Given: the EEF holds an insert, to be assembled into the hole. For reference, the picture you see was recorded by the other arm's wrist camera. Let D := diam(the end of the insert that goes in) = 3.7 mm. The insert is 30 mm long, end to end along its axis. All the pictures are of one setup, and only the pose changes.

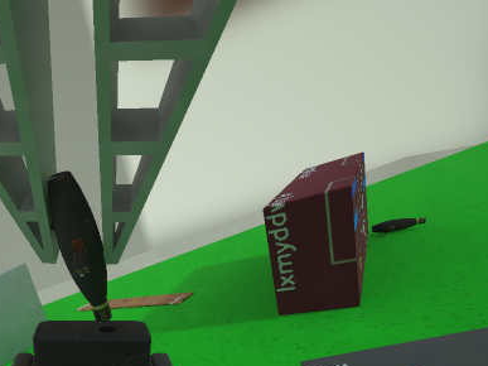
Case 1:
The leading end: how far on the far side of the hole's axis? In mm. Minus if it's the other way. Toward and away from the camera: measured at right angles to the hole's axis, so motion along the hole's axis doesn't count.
-2.2
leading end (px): [103, 317]
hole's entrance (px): [107, 329]

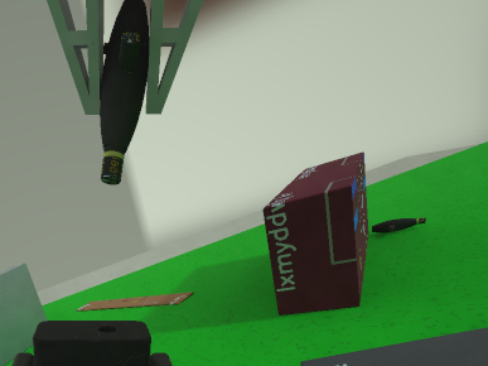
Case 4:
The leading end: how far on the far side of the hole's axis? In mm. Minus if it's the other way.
-5.6
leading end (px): [110, 180]
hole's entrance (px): [107, 329]

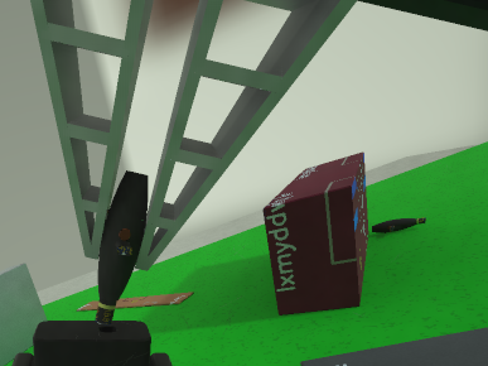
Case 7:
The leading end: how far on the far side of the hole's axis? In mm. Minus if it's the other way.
-1.4
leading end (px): [103, 322]
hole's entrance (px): [107, 329]

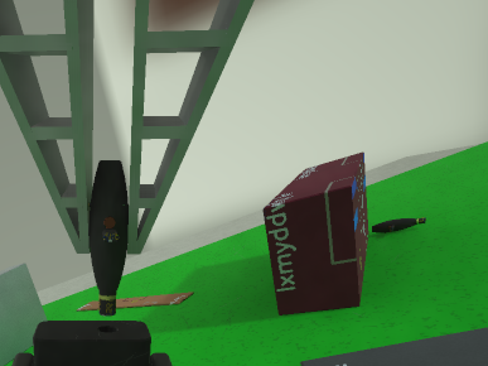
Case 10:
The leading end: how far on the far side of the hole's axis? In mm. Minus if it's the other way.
0.0
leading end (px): [107, 313]
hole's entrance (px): [107, 329]

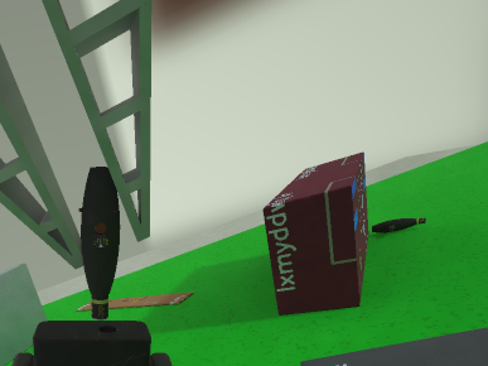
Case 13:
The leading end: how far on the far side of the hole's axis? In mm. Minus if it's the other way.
0.7
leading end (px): [99, 317]
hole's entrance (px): [107, 329]

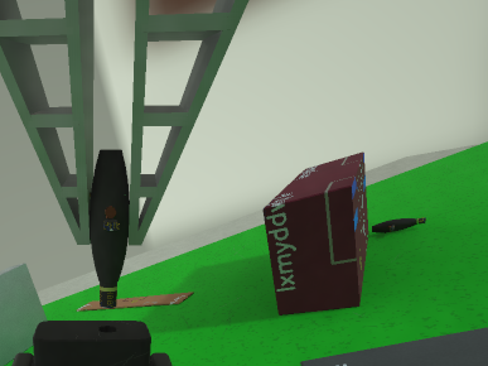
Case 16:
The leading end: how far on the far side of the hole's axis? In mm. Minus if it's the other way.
0.0
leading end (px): [108, 305]
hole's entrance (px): [107, 329]

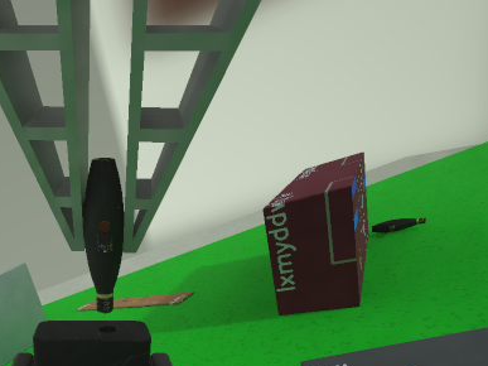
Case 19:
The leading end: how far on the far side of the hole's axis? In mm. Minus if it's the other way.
1.4
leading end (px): [104, 309]
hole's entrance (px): [107, 329]
